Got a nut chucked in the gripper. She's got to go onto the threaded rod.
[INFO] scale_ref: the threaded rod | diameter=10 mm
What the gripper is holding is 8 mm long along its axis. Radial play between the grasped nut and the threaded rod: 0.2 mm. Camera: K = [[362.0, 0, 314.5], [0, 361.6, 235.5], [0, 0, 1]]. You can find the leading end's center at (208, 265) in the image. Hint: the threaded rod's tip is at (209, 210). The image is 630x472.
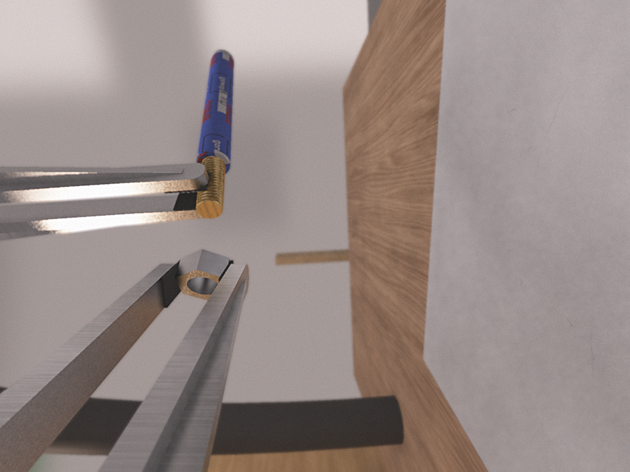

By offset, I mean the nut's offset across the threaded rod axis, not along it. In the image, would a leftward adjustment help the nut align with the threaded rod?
Yes

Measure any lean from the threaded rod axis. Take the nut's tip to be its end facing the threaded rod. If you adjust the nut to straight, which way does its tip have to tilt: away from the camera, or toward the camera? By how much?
Away from the camera, 2.9 degrees

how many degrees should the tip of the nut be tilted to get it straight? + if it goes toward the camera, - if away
-2.9°

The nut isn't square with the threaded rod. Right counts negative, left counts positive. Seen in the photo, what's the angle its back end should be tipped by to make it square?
-7.5°

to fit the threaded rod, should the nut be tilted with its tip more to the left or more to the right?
left

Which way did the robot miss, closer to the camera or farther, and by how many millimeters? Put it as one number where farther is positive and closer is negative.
+5 mm

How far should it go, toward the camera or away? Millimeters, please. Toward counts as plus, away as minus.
+5 mm
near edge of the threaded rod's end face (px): (210, 200)
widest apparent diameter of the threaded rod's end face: 27 px
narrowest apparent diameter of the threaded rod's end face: 19 px
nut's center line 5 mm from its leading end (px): (205, 277)
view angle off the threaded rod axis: 43.6°
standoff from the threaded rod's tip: 22 mm
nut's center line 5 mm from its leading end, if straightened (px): (207, 277)
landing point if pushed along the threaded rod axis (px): (212, 219)
